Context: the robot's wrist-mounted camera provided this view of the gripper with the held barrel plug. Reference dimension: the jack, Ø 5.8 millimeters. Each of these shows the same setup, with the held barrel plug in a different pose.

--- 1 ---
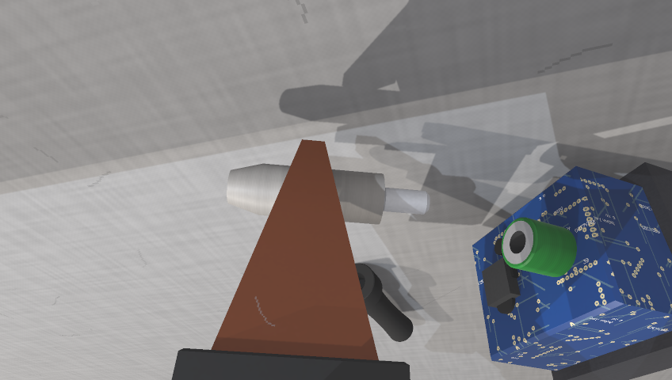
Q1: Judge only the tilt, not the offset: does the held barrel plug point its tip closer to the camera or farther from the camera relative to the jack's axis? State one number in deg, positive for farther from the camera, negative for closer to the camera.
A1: -13
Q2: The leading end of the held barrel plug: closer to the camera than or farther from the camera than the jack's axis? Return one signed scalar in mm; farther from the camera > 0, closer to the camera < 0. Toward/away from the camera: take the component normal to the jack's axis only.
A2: 0
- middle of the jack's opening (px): [517, 242]
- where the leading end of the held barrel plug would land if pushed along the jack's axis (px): [520, 226]
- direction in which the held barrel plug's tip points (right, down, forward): [1.00, 0.08, 0.06]
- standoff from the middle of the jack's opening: 26 mm

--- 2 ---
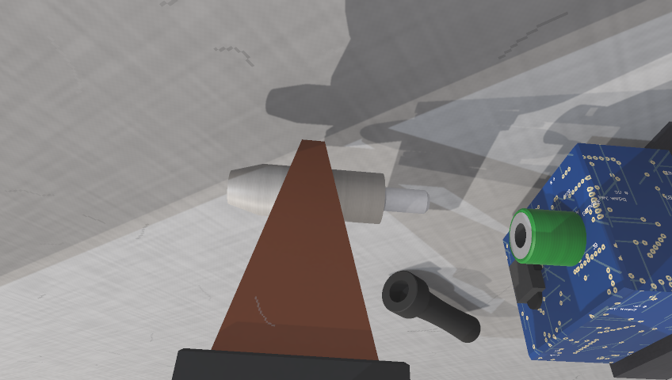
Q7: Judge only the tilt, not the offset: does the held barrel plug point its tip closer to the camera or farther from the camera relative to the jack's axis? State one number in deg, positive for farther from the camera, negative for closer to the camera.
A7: -1
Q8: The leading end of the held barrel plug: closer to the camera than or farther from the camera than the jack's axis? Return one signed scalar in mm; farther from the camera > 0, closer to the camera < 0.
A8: 1
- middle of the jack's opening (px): [520, 235]
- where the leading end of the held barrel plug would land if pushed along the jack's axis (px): [519, 208]
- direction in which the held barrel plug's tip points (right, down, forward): [0.99, 0.08, 0.07]
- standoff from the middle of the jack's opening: 22 mm

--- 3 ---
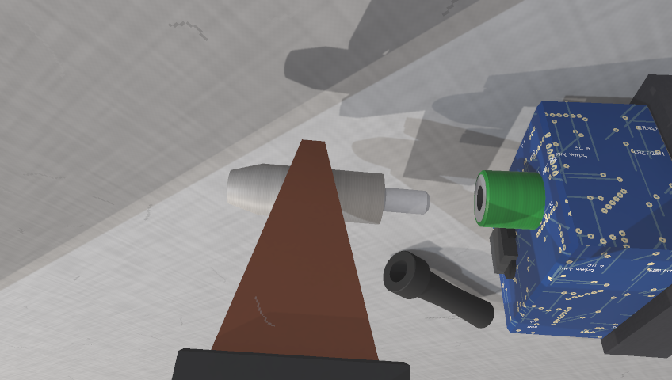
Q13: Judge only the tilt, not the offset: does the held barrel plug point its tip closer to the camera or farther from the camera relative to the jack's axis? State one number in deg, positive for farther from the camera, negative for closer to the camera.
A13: 7
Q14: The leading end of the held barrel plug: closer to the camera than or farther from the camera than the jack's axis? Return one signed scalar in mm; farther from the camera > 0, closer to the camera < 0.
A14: 2
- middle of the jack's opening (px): [479, 198]
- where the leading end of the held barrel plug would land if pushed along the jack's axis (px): [477, 205]
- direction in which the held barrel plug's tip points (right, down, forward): [1.00, 0.08, 0.06]
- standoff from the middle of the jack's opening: 11 mm

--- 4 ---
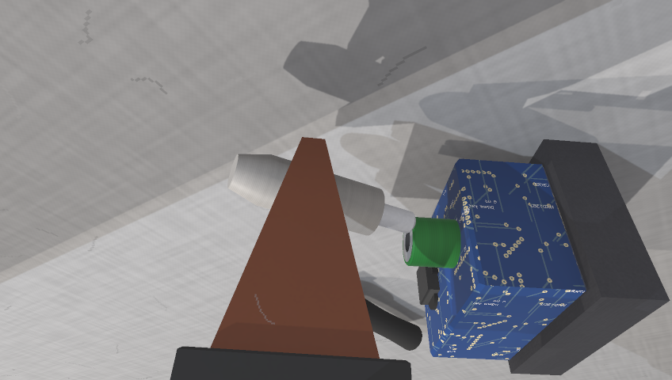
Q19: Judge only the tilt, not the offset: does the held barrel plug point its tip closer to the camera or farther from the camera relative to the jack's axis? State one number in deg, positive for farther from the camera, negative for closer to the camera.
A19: 17
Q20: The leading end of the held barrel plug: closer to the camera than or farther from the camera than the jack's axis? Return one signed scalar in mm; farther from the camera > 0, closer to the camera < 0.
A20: -7
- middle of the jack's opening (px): [407, 241]
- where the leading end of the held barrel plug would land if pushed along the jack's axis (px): [414, 223]
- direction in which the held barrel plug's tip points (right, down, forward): [0.90, 0.27, 0.33]
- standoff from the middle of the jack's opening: 1 mm

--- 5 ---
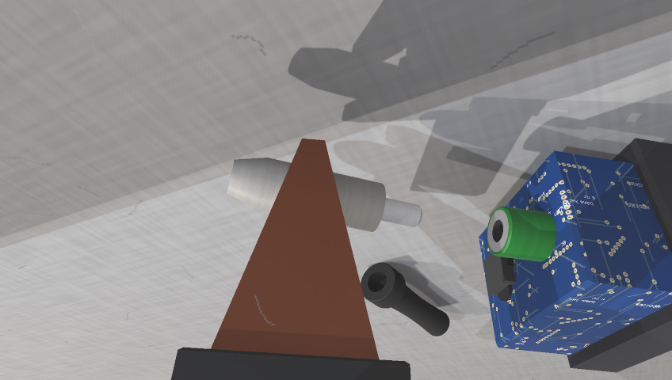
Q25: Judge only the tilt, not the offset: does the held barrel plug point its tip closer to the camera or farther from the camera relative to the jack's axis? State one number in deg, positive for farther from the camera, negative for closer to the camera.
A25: 6
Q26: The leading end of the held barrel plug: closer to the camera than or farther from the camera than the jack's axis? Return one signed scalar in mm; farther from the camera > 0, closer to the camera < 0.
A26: -4
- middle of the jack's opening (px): [497, 230]
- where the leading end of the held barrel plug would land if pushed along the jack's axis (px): [505, 228]
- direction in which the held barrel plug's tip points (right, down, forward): [0.95, 0.21, 0.23]
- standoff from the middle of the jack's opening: 22 mm

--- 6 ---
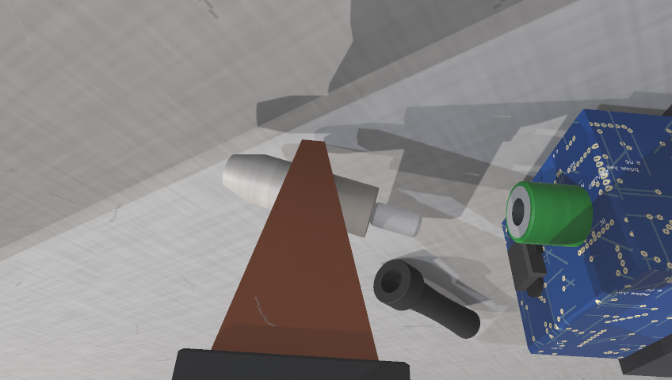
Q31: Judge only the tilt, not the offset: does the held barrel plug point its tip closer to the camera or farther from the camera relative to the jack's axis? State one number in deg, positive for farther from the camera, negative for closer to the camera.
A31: -10
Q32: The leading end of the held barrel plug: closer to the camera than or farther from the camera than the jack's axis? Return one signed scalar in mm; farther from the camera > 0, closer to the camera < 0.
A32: 8
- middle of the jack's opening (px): [518, 211]
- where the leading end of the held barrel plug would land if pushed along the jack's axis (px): [500, 232]
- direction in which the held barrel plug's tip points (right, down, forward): [0.95, 0.28, -0.11]
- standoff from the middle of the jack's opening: 18 mm

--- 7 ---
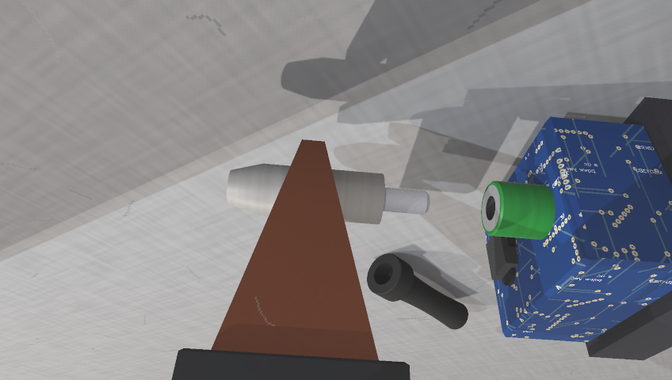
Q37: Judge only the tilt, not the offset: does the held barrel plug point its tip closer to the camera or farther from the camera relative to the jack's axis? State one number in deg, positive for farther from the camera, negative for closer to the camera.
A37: 0
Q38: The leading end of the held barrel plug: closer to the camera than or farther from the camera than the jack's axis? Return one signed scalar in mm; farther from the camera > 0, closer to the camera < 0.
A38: 0
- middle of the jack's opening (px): [490, 208]
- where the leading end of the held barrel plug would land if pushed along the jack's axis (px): [490, 208]
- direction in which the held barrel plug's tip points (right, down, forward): [1.00, 0.08, 0.06]
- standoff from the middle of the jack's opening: 15 mm

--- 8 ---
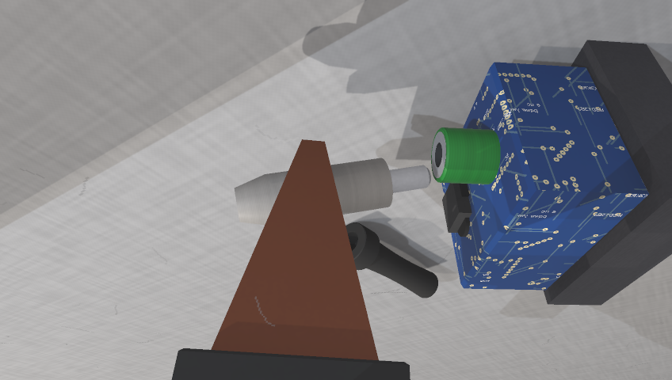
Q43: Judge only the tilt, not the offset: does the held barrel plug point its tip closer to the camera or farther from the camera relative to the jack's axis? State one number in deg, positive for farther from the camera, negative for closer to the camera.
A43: 8
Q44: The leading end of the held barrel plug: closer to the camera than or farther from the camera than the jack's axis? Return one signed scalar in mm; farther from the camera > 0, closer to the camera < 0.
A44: 3
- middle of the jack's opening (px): [438, 155]
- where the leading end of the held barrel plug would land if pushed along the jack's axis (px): [433, 176]
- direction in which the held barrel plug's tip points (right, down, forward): [0.97, -0.15, 0.20]
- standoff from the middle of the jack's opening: 1 mm
